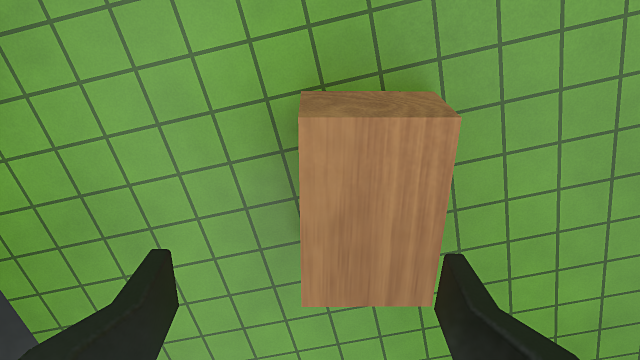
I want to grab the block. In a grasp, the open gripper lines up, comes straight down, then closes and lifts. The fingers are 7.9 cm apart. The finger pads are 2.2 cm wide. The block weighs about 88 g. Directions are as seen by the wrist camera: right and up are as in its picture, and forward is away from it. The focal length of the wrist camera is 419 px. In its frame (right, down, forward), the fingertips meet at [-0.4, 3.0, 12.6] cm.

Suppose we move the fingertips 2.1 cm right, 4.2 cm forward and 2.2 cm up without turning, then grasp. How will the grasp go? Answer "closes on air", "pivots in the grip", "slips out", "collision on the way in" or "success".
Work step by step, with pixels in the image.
Open fingertips: [263, 198] and [460, 202]
Their height above the table: 1.8 cm
Way in: clear.
The fingers overlap it by 1.6 cm from their tips.
Width at the pads: 5.3 cm
Once gripped, the pads press on it head-on.
Weight: about 88 g
Center of mass: [367, 200], 0.0 cm horizontally from the middle of where it's gripped
The pads can hold that.
Answer: success

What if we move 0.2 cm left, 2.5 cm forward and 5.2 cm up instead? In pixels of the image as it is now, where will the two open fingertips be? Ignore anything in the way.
[192, 117] and [412, 122]

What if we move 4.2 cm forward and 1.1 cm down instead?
[211, 282] and [409, 285]
